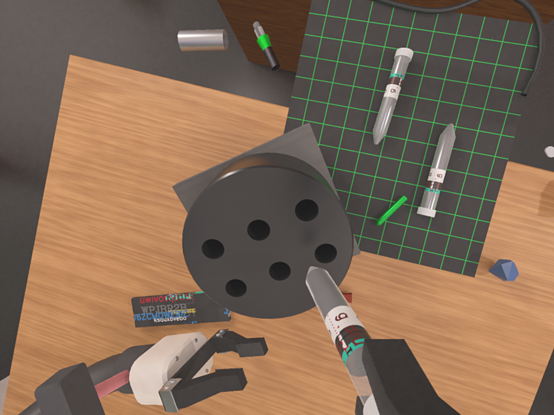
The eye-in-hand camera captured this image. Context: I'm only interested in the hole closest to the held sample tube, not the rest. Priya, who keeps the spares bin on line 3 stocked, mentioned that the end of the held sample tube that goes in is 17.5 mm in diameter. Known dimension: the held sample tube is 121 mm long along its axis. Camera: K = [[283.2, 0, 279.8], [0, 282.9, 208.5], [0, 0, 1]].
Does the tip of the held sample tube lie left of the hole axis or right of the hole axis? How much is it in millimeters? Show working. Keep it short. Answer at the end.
Tip at (311, 268), hole at (325, 253)
Gap along the axis ≈ 21.5 mm
Pushed straight in, it lands at (309, 254)
Its miss has a component of 16.5 px left
Scale that way ≈ 1.21 px/mm
Offset = 16.5 / 1.21 = 13.6 mm
Answer: 13.6 mm left

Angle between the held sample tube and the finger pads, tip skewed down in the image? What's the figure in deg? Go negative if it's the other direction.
4

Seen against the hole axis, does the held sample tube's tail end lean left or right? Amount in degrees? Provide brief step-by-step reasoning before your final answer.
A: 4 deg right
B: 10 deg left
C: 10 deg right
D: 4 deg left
Tip at (311, 268)
50 mm back along its center line: (334, 308)
If it were straight, that would be at (320, 314)
The difference has a component of 14.5 px right
At about 1.69 px/mm, that's 14.5 / 1.69 = 8.6 mm
Its tail end leans asin(8.6 / 50) = 10° that way, so its tip points left
Answer: C
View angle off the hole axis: 30 deg
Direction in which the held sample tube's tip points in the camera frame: [-0.16, -0.27, 0.95]
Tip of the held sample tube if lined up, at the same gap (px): (330, 267)
